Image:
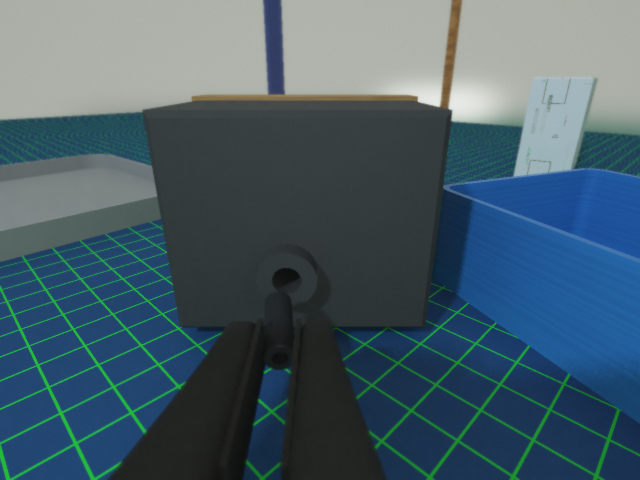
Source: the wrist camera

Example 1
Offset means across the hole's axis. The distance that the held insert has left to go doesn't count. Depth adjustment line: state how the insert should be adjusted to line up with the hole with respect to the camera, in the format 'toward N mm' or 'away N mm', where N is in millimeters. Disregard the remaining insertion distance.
toward 2.4 mm
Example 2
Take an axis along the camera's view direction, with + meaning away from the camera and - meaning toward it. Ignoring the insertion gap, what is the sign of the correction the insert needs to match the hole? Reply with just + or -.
-
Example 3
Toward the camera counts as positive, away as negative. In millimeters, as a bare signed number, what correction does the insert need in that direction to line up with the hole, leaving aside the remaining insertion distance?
2.4
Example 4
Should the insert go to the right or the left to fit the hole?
It should go to the right.
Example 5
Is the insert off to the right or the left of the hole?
It's off to the left.
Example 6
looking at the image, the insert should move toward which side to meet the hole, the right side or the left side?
the right side
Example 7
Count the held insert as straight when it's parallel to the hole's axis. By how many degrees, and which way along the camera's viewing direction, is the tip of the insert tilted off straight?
2.2° toward the camera
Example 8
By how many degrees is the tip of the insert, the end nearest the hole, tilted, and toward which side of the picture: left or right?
7.6° to the left
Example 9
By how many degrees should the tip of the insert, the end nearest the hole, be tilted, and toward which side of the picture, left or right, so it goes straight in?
7.6° to the right
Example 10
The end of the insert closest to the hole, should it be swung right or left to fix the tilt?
It should be swung right.
